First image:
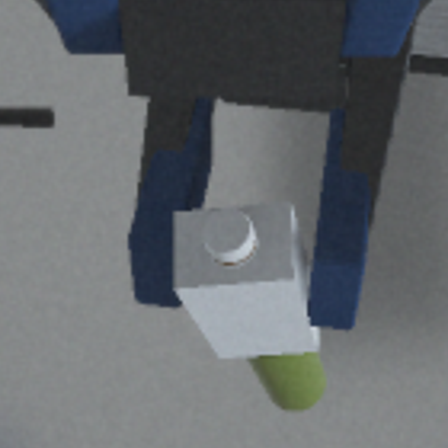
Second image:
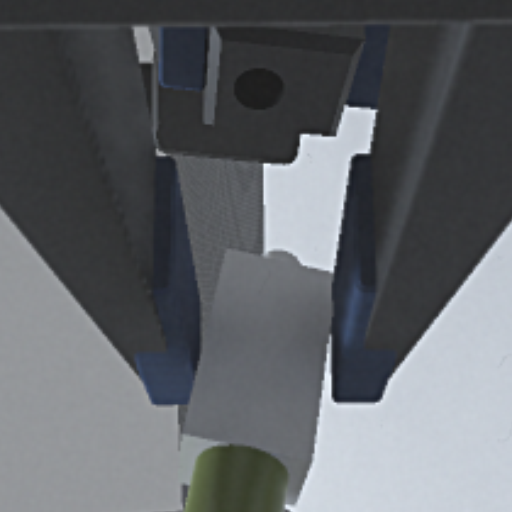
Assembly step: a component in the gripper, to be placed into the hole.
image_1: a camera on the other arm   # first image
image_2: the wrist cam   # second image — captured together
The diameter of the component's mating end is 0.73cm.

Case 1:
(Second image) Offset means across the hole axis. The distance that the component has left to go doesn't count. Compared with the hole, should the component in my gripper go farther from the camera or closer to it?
It should go closer to the camera.
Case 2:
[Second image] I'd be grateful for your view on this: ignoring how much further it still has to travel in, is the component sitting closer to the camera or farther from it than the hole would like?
farther
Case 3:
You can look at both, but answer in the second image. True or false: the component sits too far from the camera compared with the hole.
True
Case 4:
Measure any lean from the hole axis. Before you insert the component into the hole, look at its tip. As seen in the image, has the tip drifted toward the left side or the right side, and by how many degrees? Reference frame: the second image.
The right side, 8 degrees
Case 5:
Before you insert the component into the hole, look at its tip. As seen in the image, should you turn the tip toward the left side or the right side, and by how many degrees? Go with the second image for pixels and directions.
The left side, 8 degrees
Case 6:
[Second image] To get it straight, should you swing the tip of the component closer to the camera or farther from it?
closer
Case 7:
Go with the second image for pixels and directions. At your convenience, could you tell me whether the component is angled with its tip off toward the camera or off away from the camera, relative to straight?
Away
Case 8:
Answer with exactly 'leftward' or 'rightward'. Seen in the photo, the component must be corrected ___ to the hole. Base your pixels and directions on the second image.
leftward
